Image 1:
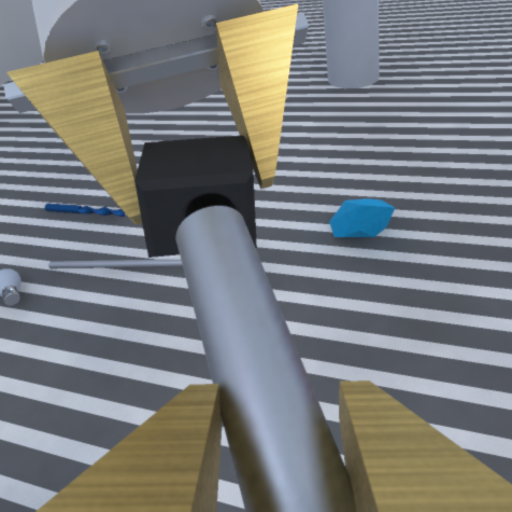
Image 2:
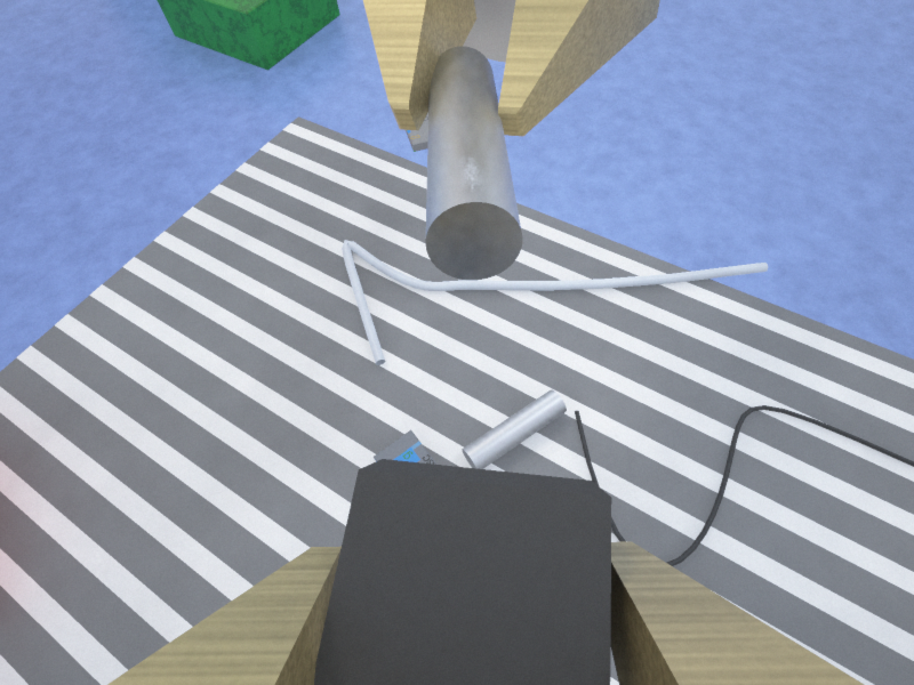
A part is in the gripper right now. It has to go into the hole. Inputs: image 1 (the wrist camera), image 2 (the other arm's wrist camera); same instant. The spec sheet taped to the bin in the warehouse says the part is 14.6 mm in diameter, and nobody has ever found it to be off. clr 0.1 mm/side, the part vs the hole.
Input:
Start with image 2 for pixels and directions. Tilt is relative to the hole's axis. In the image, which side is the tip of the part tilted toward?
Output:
Right

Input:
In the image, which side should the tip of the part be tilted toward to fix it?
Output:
Left

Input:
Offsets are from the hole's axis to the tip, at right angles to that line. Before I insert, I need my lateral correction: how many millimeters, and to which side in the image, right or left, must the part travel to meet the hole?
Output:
4 mm, right

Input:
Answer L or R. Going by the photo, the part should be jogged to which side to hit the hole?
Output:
R

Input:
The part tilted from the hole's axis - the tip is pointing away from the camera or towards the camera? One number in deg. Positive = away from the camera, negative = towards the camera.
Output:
-16

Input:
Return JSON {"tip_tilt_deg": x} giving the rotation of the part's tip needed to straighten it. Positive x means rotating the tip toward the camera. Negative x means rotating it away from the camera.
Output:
{"tip_tilt_deg": -16}

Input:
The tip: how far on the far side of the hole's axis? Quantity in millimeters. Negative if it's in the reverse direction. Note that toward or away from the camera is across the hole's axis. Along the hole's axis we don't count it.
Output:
-16

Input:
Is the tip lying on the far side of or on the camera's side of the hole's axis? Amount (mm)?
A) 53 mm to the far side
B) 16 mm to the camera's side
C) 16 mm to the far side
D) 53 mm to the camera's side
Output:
B
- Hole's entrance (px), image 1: (211, 218)
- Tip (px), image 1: (210, 232)
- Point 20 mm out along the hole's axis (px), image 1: (212, 261)
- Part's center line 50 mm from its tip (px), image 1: (299, 498)
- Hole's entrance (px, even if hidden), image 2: (467, 482)
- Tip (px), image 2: (474, 243)
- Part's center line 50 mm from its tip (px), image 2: (462, 98)
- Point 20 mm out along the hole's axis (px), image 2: (482, 362)
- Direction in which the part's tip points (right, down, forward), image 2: [0.03, 0.75, -0.66]
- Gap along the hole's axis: 32 mm
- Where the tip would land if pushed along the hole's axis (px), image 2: (442, 454)
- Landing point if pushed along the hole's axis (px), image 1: (208, 165)

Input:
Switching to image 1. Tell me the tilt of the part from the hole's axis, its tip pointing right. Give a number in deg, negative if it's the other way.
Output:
-12

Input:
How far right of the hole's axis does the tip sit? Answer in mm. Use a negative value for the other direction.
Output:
0
